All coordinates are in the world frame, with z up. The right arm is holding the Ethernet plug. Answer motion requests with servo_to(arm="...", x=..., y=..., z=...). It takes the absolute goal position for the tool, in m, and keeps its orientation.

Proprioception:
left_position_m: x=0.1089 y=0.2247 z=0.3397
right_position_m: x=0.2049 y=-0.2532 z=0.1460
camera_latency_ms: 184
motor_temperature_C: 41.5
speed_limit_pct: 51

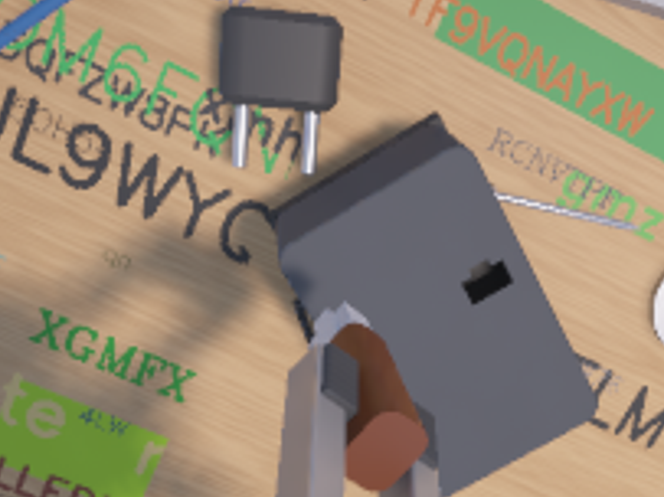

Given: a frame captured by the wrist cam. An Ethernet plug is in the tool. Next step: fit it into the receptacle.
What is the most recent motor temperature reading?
41.5 C
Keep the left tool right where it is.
servo_to(arm="left", x=0.1089, y=0.2247, z=0.3397)
